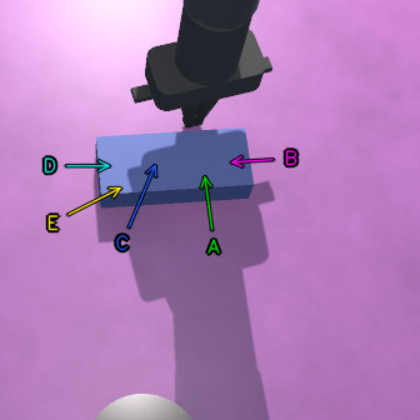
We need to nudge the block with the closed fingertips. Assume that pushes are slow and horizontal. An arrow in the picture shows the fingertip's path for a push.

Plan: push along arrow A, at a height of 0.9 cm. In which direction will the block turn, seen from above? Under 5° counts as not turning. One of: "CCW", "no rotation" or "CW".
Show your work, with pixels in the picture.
The push goes from [212, 229] to [204, 177].
In the picture, it goes mostly up.
The center of mass is at [172, 167].
The push's line passes right of the center of mass.
Pushing up, right of the center of mass, turns it counterclockwise.
Answer: CCW
